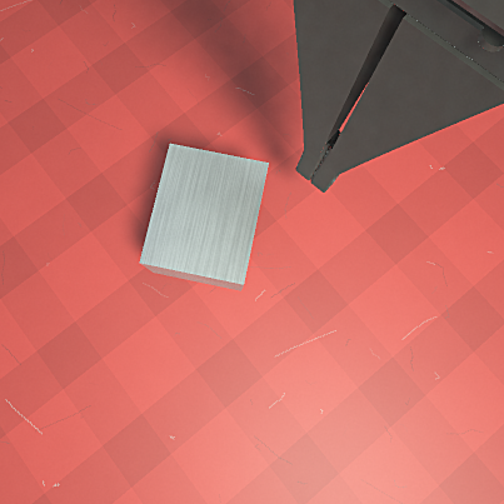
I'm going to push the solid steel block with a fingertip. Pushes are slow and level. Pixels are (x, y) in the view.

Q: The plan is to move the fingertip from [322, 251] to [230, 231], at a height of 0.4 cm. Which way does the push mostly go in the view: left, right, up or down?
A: left

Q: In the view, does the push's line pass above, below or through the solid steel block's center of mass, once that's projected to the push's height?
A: Through it

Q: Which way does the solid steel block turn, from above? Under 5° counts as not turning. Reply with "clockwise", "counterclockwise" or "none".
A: none
